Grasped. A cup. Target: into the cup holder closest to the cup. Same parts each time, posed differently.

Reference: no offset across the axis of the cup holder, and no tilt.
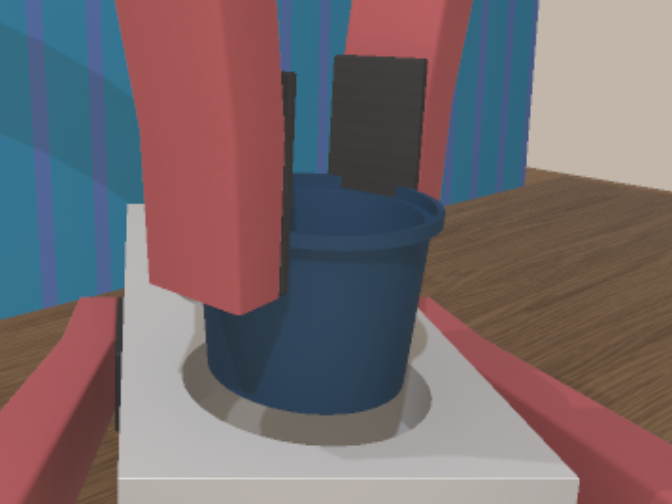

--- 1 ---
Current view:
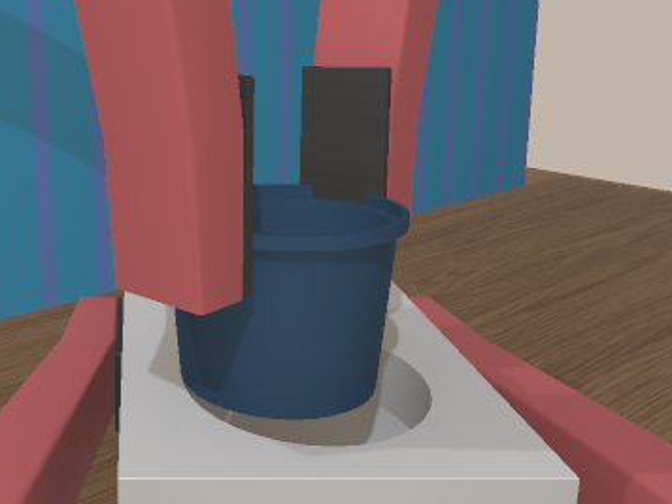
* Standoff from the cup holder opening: 0.9 mm

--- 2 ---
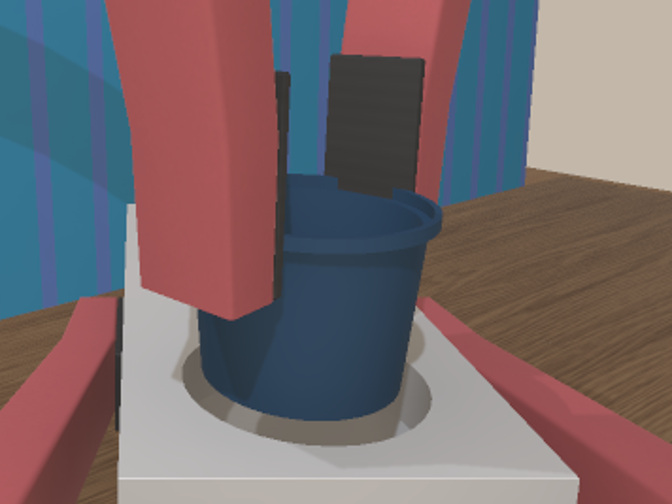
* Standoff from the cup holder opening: 2.5 mm

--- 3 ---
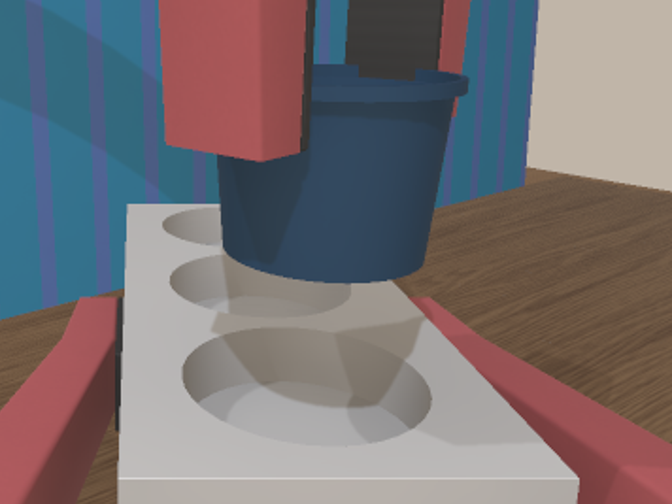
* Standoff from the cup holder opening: 21.6 mm

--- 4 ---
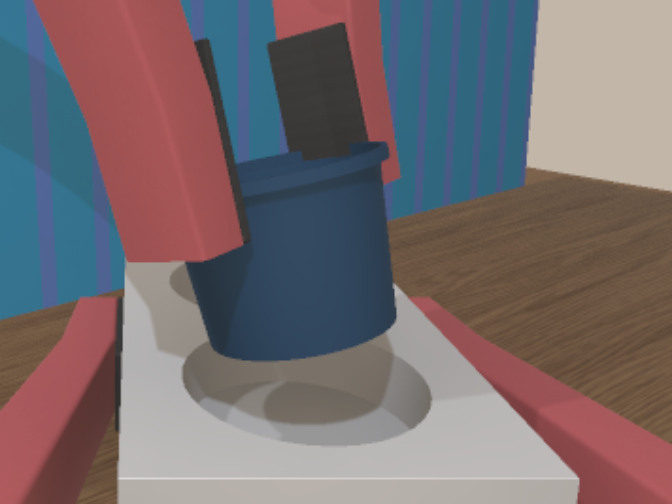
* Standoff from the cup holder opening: 6.5 mm

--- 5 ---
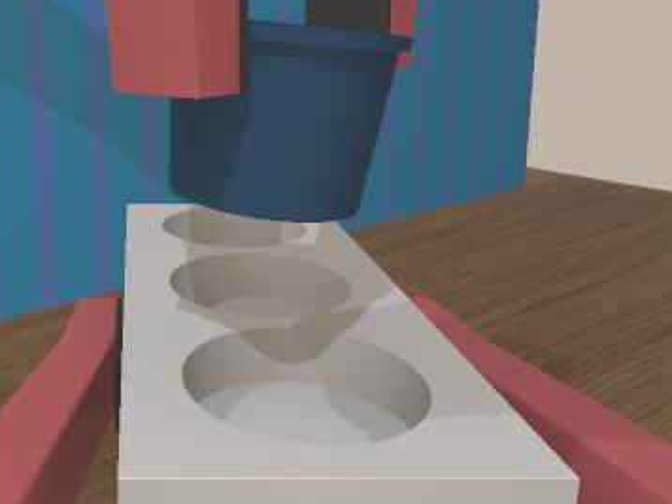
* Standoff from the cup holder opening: 28.8 mm

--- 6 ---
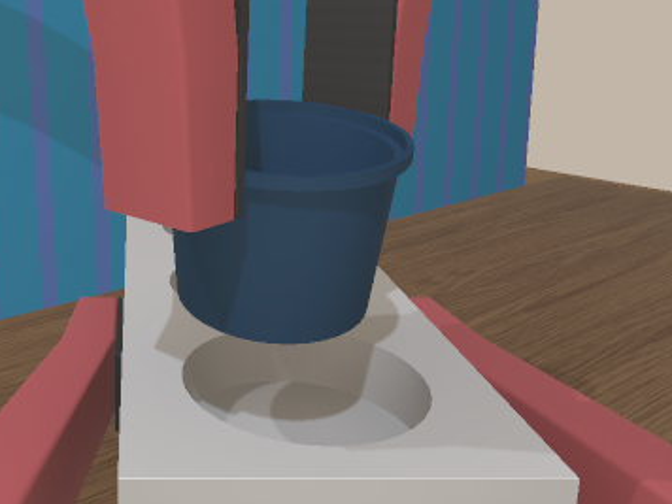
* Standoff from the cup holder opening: 12.9 mm

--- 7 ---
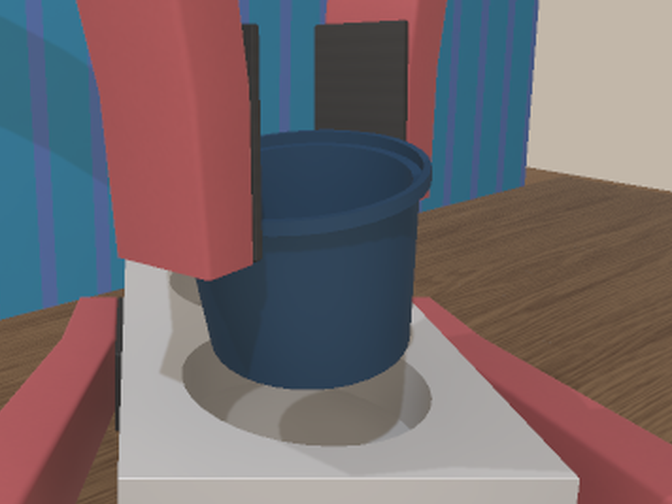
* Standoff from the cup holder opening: 8.3 mm
